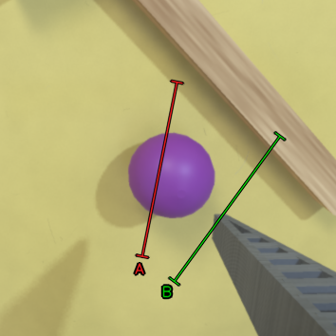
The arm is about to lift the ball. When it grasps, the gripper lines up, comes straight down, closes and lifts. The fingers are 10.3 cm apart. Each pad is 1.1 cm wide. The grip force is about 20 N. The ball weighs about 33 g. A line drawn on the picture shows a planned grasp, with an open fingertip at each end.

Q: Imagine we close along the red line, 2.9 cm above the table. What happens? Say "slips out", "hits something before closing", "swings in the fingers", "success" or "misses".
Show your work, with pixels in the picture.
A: Open fingertips: (142, 256) and (177, 82)
Way in: clear.
The fingers overlap it by 1.8 cm from their tips.
Width at the pads: 4.4 cm
Once gripped, the pads press on it about 15° from head-on.
Weight: about 33 g
Center of mass: (170, 174), 0.8 cm horizontally from the middle of where it's gripped
The pads can hold that.
Answer: success
